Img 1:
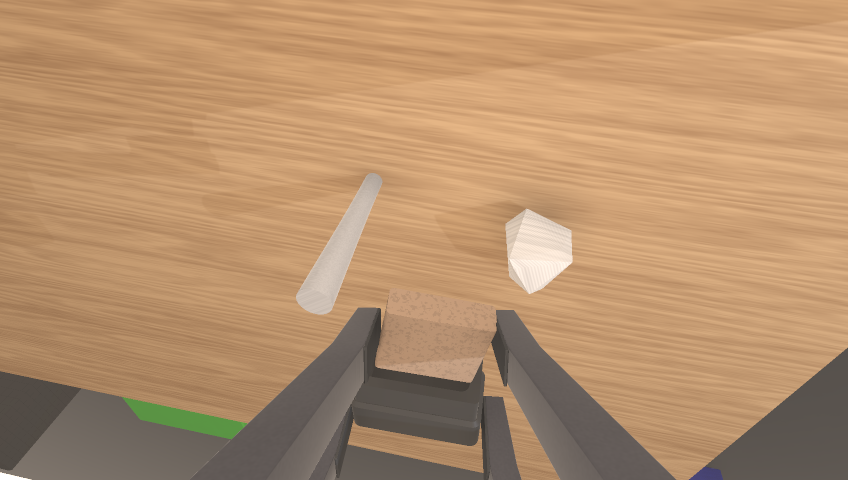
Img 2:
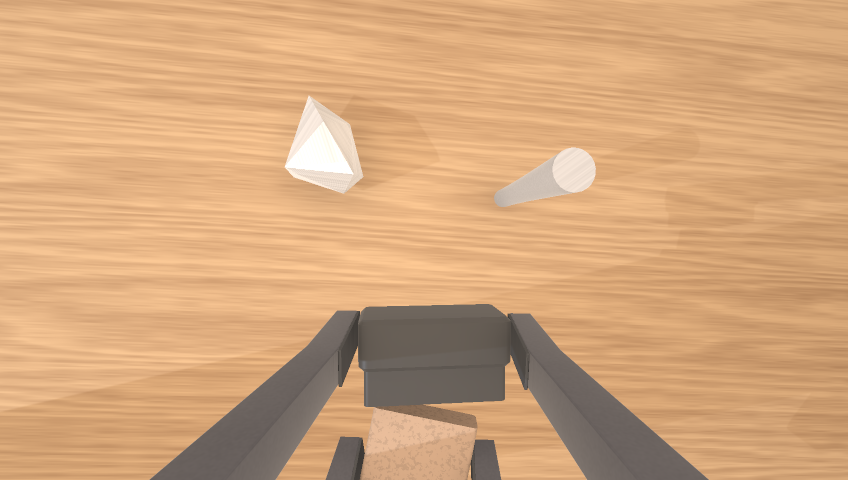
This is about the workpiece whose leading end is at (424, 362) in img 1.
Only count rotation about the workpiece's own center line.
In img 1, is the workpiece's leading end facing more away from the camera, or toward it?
Away

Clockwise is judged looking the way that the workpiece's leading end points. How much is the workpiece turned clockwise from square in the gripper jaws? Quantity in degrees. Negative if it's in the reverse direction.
2.0
